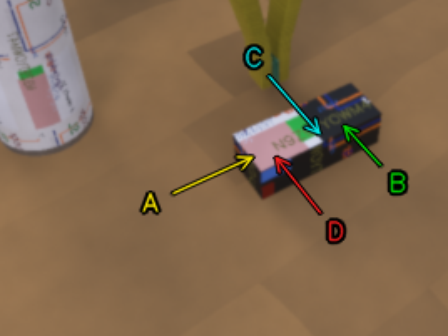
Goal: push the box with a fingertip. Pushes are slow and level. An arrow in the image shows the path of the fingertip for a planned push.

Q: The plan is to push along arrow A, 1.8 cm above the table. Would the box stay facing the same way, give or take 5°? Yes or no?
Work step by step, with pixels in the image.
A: The push goes from (173, 193) to (251, 157).
In the image, it goes mostly right.
The center of mass is at (308, 138). Projected to the push's height, it's at (308, 131).
The push's line passes through the center of mass.
Pushing right, through the center of mass, slides it with almost no turn.
Answer: Yes
